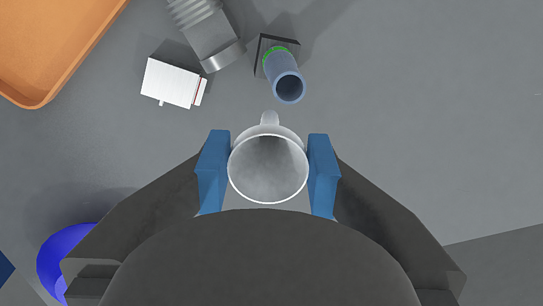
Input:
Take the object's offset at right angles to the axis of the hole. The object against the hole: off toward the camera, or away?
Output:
away

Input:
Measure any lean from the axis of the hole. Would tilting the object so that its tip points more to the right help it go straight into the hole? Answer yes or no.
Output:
no

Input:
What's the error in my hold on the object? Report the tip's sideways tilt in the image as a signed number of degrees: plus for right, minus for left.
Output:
5°

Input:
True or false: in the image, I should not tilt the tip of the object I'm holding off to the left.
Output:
False

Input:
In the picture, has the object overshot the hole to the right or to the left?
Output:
It has overshot to the left.
